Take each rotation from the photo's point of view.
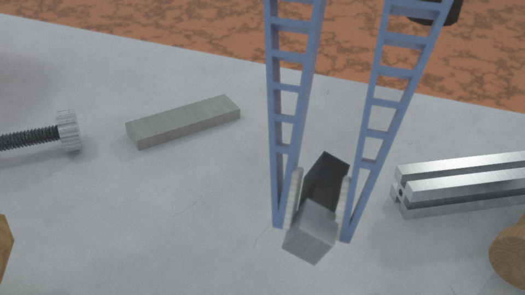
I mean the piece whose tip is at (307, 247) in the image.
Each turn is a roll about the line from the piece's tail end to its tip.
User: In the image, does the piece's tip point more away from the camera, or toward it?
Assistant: Toward

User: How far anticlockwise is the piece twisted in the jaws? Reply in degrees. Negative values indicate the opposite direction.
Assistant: -24
